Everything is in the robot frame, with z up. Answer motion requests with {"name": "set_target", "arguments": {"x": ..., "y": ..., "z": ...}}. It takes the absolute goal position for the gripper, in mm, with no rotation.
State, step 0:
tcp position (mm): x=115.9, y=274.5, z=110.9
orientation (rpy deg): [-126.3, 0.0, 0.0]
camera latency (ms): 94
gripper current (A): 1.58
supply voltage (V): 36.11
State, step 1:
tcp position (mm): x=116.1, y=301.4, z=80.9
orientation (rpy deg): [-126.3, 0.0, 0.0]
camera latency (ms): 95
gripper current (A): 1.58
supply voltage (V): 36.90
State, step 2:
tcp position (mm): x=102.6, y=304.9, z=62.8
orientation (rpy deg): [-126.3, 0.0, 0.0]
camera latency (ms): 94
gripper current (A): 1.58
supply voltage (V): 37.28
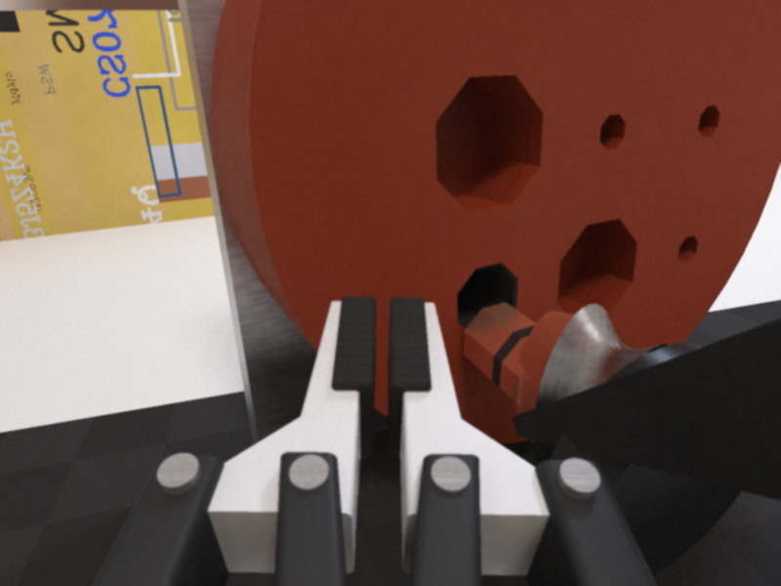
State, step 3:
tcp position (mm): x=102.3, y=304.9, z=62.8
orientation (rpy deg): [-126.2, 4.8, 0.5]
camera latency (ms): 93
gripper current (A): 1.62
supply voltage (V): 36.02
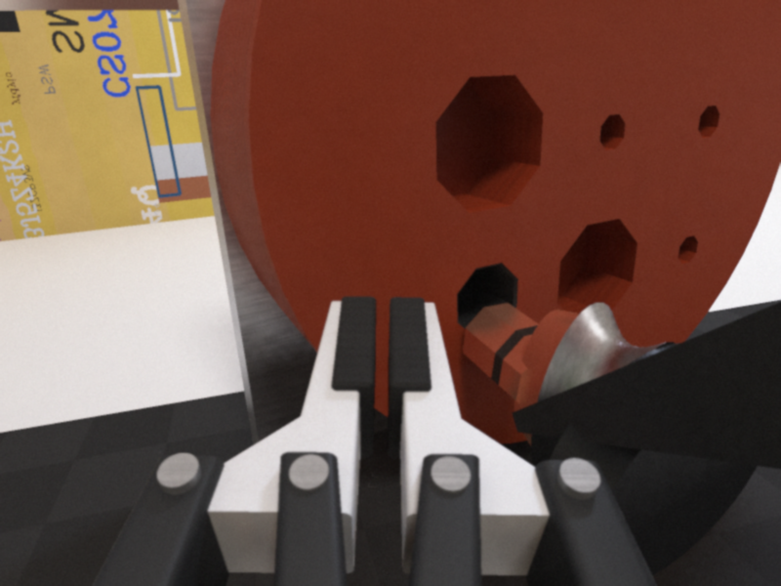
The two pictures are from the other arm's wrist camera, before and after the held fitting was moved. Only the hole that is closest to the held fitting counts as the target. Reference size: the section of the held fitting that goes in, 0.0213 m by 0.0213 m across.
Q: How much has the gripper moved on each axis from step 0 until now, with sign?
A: x=-13.6, y=30.4, z=-48.1
